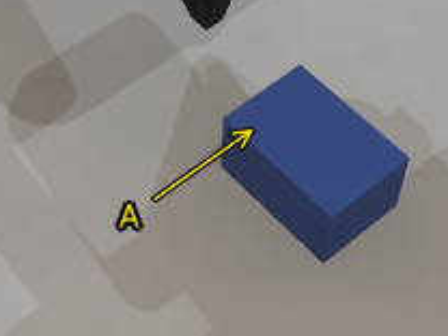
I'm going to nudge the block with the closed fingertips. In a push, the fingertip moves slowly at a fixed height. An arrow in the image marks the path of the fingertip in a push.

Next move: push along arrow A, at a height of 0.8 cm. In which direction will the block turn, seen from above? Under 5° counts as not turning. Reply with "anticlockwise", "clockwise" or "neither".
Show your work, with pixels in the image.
The push goes from (154, 199) to (250, 130).
In the image, it goes mostly right.
The center of mass is at (311, 162).
The push's line passes above the center of mass.
Pushing right, above the center of mass, turns it clockwise.
Answer: clockwise
